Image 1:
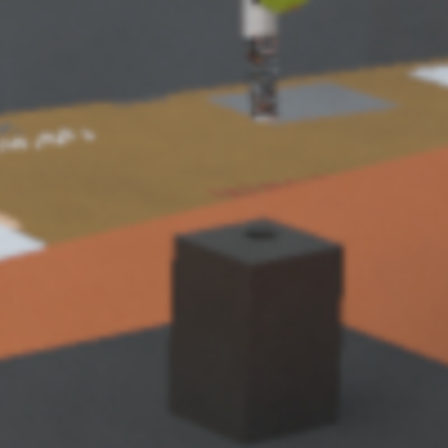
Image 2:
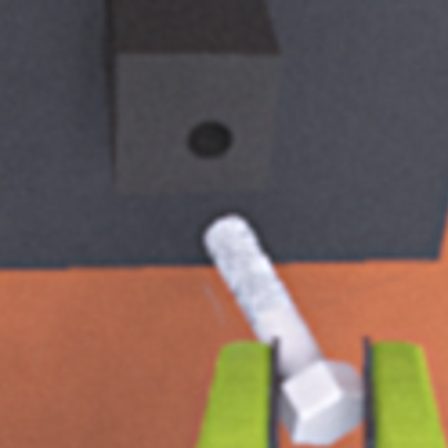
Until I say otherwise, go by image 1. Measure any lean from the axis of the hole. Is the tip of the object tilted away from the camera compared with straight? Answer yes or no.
no

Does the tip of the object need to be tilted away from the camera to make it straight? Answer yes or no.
yes

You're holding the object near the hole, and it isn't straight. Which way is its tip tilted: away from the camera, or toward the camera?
toward

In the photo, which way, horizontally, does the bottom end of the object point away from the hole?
Right
